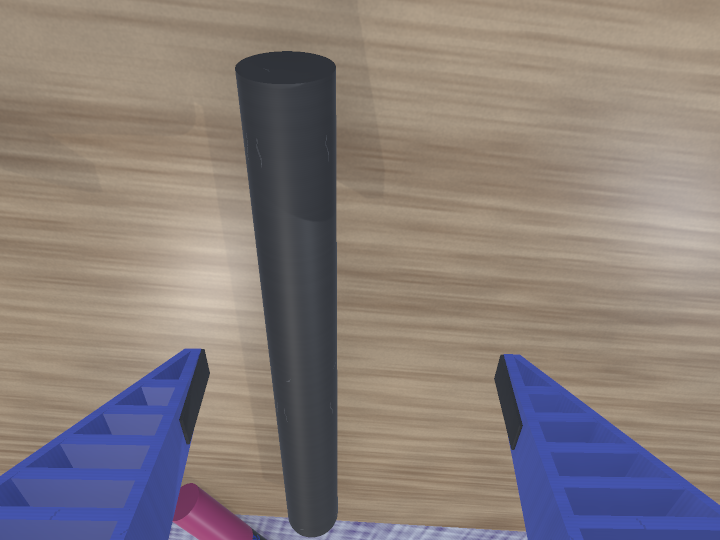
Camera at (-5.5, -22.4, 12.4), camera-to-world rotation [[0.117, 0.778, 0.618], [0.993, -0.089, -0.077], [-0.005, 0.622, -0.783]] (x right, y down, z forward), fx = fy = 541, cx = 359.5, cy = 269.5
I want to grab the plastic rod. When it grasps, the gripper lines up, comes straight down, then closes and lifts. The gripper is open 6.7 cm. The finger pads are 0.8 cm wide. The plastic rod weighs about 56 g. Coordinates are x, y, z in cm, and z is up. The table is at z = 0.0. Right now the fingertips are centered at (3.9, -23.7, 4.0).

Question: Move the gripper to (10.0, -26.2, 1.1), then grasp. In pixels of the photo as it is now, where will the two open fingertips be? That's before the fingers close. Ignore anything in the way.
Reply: (208, 422) and (402, 426)

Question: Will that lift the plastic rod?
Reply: Yes

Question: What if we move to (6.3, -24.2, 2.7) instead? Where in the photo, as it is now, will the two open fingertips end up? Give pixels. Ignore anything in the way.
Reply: (226, 385) and (467, 389)
